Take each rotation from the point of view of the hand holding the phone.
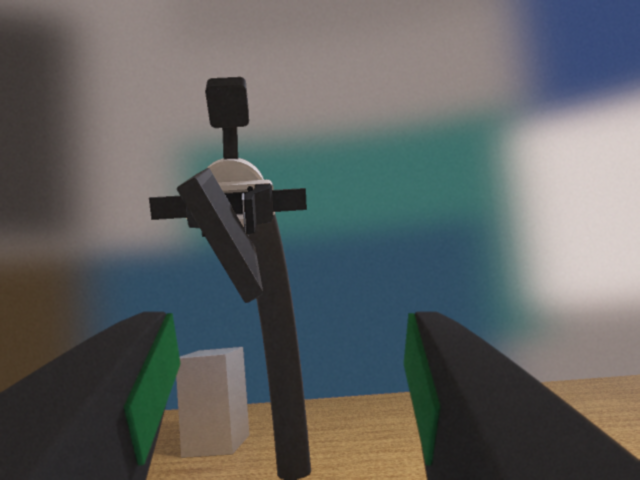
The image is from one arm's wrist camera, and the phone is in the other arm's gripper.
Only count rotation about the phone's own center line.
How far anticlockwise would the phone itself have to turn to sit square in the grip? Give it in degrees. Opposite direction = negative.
25
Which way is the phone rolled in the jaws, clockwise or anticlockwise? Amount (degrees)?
25 degrees clockwise
